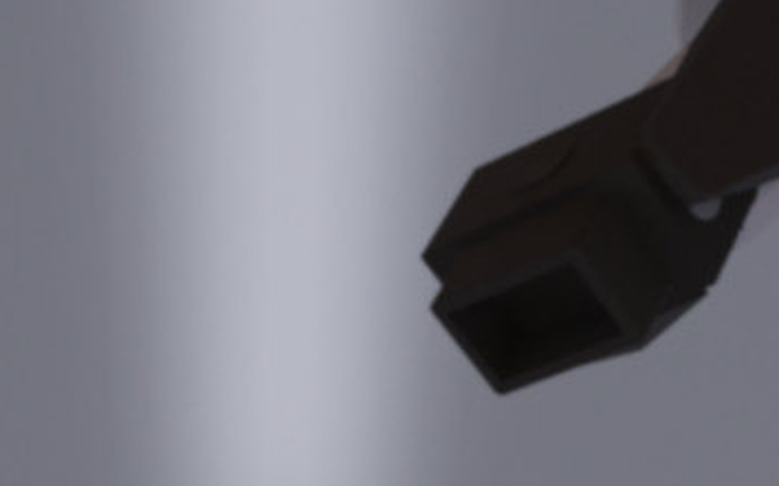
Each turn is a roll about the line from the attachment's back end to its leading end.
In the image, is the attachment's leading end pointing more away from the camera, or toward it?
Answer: Toward
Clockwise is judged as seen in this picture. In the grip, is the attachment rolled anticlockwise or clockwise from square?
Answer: Clockwise
